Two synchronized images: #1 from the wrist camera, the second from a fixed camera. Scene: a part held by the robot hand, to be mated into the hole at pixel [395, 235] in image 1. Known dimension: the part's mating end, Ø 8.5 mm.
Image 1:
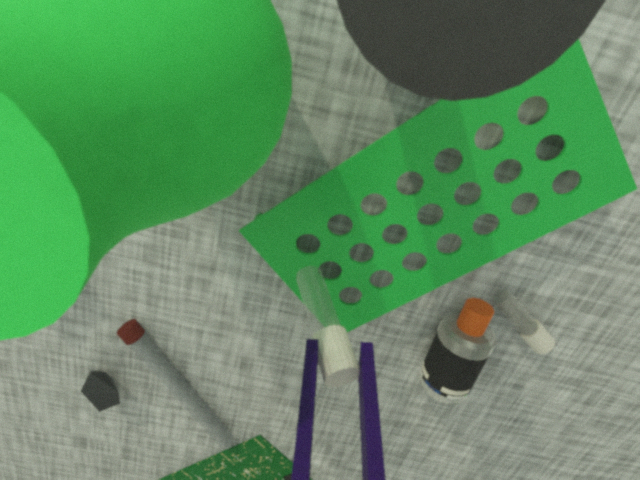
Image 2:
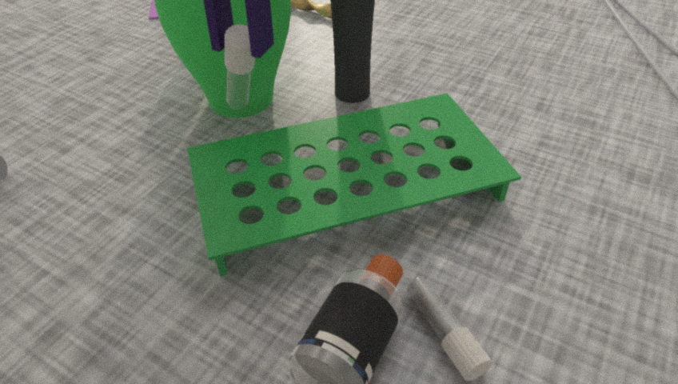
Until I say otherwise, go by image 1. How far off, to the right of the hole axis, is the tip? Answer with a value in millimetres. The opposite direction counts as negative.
-31.7
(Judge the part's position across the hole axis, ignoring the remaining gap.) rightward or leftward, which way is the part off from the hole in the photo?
leftward
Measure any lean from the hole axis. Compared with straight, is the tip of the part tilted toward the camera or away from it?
The tip is tilted 18° toward the camera.
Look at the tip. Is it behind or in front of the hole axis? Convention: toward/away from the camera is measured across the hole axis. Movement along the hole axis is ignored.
In front
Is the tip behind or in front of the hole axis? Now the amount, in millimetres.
3.7 mm in front
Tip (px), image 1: [308, 273]
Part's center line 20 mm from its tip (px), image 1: [324, 323]
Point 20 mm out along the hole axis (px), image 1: [400, 263]
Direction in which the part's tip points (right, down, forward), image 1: [-0.27, -0.70, 0.66]
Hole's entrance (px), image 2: [314, 172]
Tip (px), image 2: [237, 101]
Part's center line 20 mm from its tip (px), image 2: [239, 70]
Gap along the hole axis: 29.5 mm
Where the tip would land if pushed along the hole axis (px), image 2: [247, 157]
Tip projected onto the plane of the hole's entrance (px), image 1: [313, 230]
